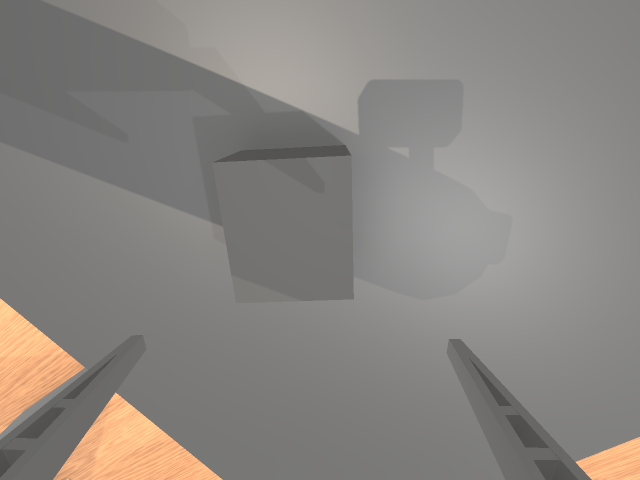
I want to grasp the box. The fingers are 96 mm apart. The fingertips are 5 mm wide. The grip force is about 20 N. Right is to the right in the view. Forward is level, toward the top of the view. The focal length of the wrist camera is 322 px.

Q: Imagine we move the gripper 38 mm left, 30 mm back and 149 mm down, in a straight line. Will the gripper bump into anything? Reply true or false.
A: true

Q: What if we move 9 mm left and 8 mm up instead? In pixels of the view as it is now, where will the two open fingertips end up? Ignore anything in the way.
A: [101, 358] and [425, 363]

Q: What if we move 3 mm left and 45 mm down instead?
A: [191, 276] and [405, 277]

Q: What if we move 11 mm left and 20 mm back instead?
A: [124, 388] and [406, 392]
